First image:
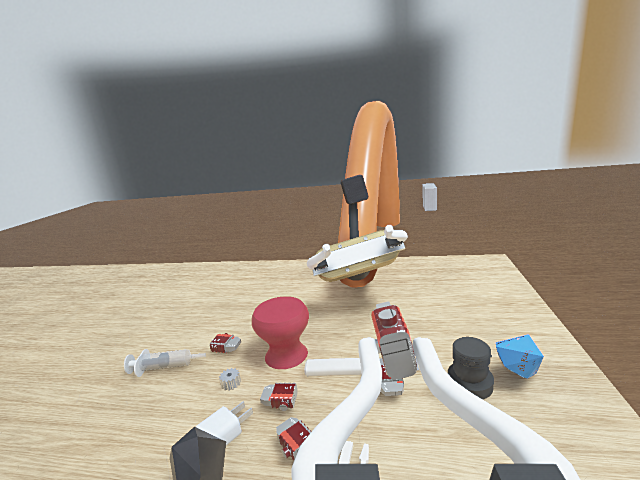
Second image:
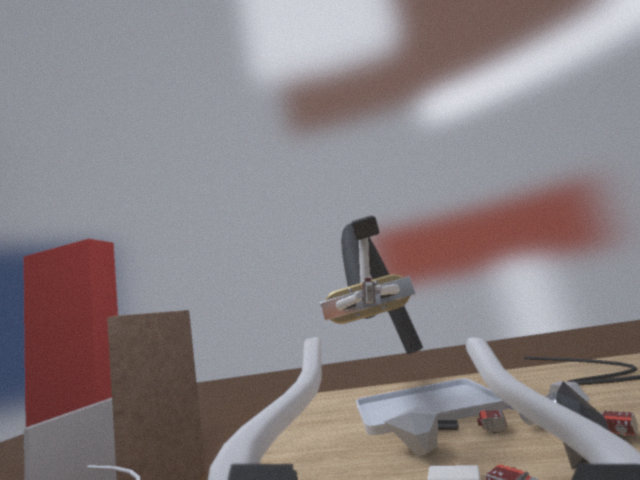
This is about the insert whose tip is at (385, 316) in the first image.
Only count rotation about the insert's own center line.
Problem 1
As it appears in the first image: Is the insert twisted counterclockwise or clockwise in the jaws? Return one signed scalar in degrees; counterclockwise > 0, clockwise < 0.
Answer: 15
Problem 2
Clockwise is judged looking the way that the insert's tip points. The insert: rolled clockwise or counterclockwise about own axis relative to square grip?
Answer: Counterclockwise
